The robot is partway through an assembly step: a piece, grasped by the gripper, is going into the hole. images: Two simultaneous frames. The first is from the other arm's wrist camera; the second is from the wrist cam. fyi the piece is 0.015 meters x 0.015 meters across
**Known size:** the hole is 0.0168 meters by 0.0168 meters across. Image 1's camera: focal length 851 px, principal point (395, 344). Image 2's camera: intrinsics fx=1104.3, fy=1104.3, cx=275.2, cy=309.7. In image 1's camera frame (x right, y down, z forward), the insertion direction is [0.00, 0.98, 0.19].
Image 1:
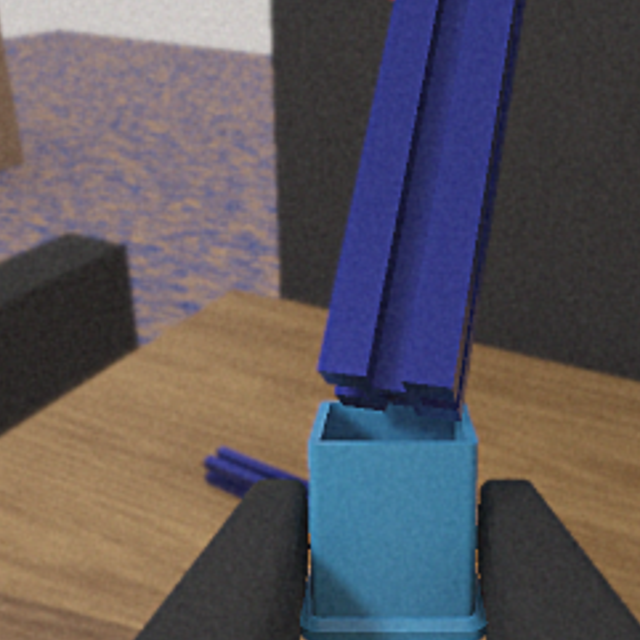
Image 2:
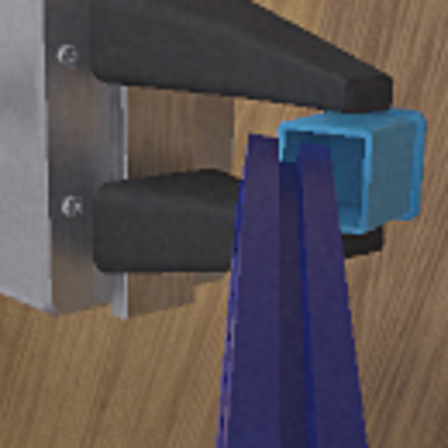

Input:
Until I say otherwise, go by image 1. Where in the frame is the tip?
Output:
(393, 397)

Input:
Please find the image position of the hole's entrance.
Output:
(393, 420)

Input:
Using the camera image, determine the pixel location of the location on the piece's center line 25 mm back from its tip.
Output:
(427, 204)

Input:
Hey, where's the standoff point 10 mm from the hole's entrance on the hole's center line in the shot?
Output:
(393, 341)

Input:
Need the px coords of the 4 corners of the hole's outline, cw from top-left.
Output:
(330, 403), (456, 403), (466, 441), (319, 441)

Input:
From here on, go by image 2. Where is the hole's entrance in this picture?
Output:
(322, 177)

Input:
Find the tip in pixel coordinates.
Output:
(282, 177)

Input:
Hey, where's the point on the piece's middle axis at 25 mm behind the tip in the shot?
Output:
(282, 230)

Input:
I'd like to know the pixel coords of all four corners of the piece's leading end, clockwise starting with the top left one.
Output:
(248, 132), (329, 146), (314, 220), (236, 208)

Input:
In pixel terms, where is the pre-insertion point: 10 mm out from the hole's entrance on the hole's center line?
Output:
(297, 186)

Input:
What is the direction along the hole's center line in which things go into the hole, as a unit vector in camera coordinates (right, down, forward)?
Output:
[0.48, -0.25, 0.84]

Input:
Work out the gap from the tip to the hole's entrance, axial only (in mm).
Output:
4.5

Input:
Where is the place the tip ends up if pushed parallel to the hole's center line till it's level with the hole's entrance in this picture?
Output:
(293, 174)

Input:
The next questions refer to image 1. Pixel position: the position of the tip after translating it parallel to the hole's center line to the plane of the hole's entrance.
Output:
(393, 435)

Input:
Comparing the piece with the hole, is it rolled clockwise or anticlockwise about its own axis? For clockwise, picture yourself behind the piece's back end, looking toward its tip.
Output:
clockwise

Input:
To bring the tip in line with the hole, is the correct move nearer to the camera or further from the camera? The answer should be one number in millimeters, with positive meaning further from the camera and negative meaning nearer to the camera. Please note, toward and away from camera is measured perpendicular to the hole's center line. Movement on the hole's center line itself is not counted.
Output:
6.0

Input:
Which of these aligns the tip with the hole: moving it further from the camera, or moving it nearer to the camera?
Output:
further

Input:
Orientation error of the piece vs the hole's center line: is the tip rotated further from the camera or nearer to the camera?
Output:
nearer

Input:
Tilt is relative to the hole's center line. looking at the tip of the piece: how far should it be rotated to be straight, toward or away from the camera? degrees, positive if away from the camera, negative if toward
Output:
+29°

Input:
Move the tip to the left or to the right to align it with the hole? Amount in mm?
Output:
0.0 mm

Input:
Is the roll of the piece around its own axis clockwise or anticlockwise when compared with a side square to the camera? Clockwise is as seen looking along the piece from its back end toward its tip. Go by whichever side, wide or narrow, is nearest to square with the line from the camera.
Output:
clockwise

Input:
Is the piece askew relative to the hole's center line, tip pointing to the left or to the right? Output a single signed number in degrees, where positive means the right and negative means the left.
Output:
-10

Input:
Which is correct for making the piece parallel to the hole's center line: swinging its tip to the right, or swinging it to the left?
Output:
right

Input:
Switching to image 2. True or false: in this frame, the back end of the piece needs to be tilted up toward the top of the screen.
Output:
True

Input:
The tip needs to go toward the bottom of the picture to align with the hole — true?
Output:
yes

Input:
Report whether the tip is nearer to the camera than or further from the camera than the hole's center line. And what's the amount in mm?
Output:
5.6 mm further

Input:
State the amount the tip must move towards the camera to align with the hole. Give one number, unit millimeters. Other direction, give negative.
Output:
5.6

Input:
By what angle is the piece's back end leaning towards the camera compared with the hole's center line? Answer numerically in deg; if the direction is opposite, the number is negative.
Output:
23

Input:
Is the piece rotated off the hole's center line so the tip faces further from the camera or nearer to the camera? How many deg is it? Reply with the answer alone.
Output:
23° further
